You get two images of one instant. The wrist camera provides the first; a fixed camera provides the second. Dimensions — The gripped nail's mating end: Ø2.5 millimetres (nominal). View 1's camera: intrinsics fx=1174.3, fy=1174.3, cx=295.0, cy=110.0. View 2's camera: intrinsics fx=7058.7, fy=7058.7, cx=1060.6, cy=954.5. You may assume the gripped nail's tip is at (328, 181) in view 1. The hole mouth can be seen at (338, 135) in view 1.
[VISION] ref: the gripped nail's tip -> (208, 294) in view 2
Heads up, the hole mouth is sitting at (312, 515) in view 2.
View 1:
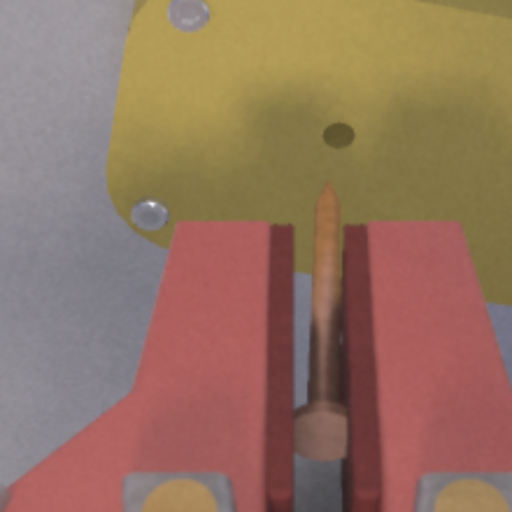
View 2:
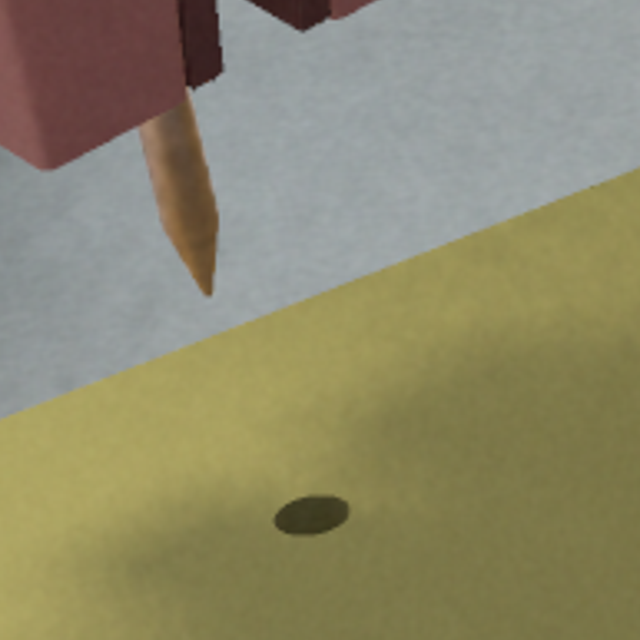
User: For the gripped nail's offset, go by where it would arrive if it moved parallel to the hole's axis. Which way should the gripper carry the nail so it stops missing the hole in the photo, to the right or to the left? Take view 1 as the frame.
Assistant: It should carry it to the right.
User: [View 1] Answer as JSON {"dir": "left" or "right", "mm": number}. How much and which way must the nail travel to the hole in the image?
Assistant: {"dir": "right", "mm": 1.2}
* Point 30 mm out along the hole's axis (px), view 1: (351, 348)
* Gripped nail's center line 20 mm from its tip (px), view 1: (325, 334)
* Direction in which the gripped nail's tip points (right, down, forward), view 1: [0.04, -0.57, 0.82]
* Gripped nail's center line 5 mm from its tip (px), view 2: (183, 193)
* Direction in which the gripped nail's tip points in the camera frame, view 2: [0.13, 0.79, 0.60]
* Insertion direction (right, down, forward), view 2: [0.11, 0.81, 0.57]
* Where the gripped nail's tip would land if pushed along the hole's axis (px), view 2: (252, 511)
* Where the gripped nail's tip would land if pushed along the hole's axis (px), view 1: (325, 116)
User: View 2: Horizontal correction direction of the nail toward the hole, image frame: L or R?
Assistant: R
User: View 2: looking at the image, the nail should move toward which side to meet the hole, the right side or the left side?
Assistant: the right side
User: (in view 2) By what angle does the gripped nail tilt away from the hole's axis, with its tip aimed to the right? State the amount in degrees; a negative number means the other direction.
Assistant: +2
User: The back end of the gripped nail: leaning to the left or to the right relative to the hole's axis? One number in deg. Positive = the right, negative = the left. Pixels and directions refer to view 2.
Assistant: -2
